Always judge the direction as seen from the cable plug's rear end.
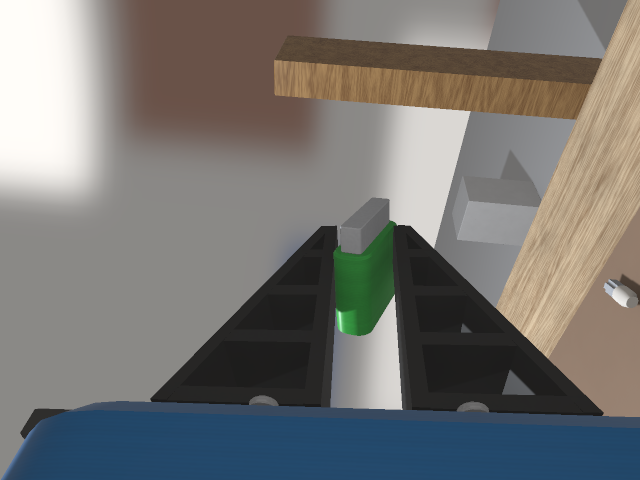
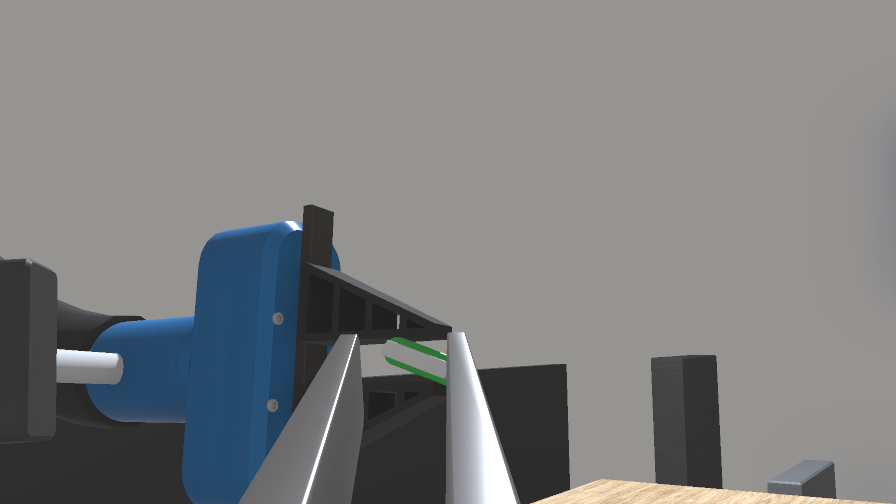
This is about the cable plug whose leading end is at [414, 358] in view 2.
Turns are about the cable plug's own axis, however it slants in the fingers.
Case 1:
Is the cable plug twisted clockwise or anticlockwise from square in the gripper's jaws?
Anticlockwise

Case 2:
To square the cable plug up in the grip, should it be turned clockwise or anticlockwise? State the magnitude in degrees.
20.0 deg clockwise
